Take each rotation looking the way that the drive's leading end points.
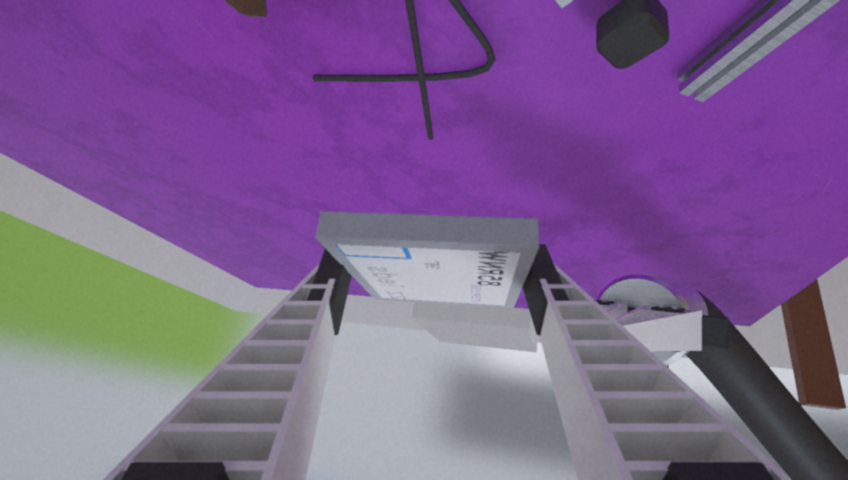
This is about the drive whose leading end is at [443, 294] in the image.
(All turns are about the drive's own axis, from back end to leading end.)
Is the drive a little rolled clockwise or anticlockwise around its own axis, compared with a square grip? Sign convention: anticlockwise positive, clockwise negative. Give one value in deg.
-5
